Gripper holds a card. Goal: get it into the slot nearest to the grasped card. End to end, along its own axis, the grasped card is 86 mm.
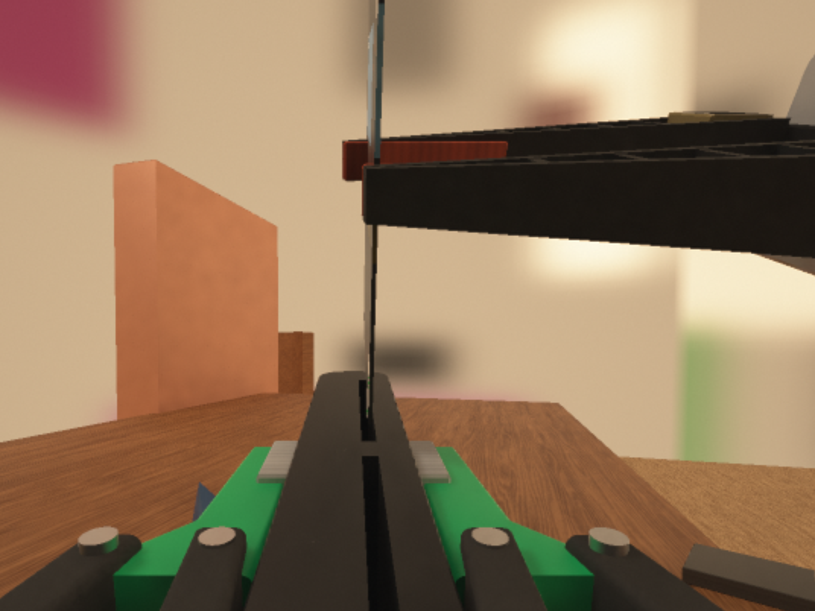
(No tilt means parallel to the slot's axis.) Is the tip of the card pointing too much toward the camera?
No
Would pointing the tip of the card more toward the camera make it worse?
No
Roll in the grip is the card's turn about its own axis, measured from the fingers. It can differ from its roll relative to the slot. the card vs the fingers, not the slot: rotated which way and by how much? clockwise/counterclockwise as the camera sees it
clockwise, 6°
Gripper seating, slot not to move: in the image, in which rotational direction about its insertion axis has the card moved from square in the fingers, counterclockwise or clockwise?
Clockwise
